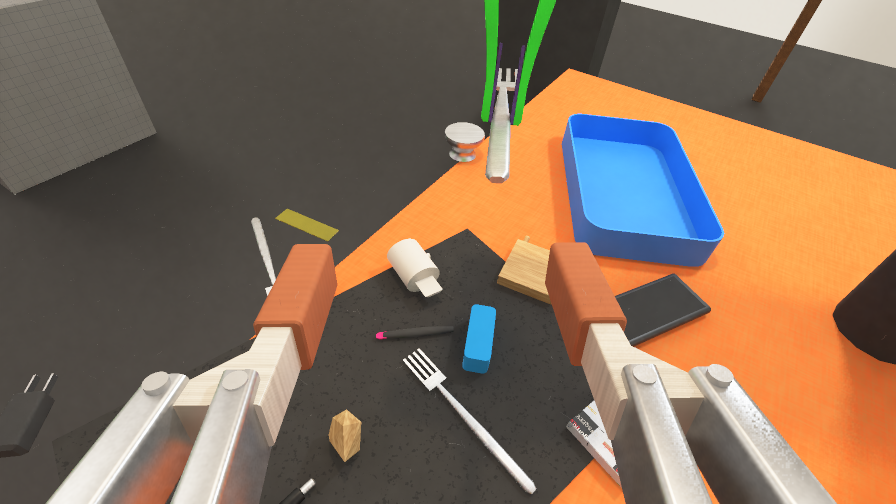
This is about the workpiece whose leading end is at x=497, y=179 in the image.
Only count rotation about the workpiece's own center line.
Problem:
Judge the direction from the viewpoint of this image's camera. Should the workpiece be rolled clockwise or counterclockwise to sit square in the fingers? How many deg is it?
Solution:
Clockwise, 5°
